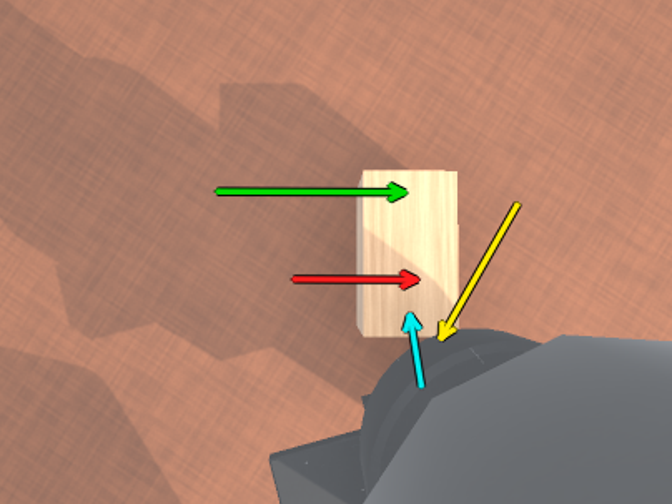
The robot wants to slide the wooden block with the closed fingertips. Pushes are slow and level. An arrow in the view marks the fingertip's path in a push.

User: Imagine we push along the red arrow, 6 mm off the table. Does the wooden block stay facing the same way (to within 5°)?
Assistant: No.

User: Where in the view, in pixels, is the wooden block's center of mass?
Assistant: (402, 255)

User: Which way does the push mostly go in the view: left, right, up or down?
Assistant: right

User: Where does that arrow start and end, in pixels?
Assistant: From (294, 279) to (416, 279)
